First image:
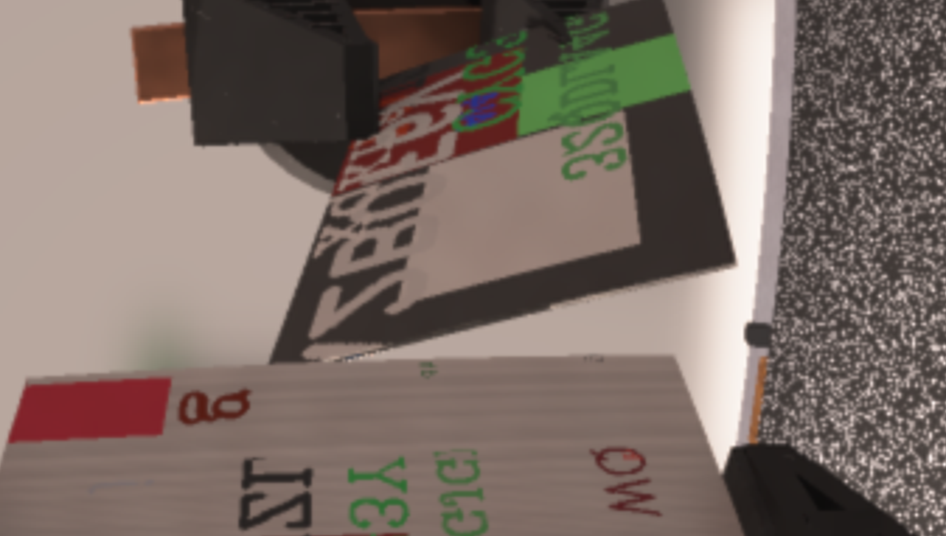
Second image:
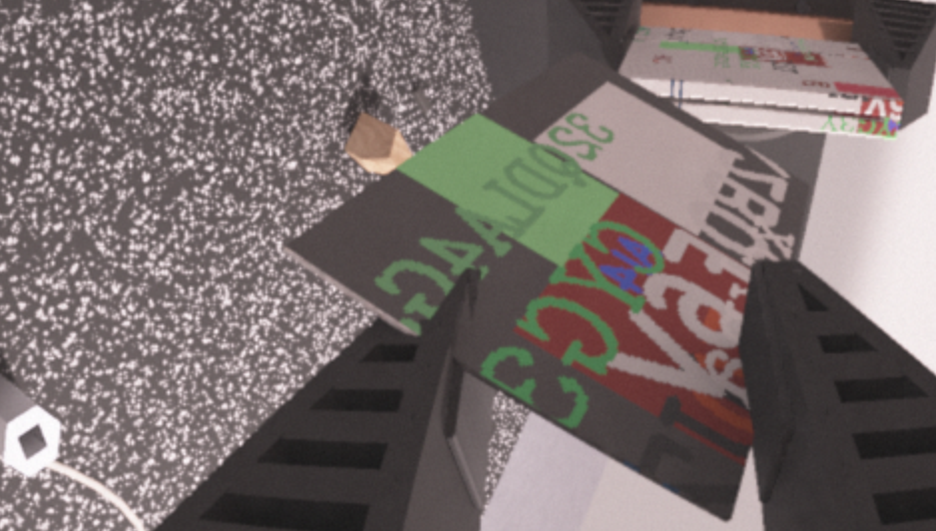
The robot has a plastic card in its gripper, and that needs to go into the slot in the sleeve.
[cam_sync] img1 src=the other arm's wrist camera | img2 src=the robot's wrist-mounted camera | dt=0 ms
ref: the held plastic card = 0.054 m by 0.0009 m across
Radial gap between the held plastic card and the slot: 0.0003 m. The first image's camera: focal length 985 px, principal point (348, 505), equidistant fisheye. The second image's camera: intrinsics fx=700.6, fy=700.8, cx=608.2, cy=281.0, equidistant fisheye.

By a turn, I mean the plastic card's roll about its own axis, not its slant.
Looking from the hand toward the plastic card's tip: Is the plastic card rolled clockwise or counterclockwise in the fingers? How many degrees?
Clockwise, 26°
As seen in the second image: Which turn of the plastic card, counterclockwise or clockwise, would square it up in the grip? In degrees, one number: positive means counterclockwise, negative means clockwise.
26
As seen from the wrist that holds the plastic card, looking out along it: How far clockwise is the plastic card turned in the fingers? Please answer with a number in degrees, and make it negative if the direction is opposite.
26
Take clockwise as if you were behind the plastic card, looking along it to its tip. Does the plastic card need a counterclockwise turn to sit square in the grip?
Yes
